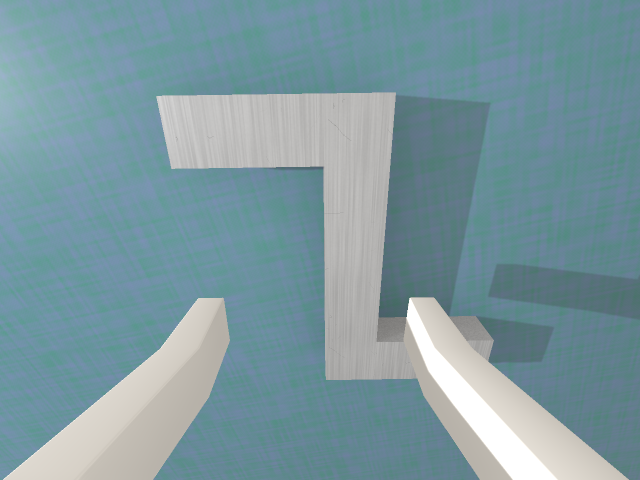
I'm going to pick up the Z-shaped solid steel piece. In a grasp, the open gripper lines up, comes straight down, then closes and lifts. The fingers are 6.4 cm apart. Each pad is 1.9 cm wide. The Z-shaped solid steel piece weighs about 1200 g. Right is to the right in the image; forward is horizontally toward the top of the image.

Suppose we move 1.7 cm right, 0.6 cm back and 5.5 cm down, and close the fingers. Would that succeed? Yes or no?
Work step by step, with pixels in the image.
Open fingertips: (287, 262) and (408, 262)
Their height above the table: 0.5 cm
Way in: clear.
The fingers overlap it by 1.5 cm from their tips.
Width at the pads: 2.7 cm
Once gripped, the pads press on it head-on.
Weight: about 1200 g
Center of mass: (351, 255), 0.7 cm horizontally from the middle of where it's gripped
The pads can hold that.
Answer: Yes
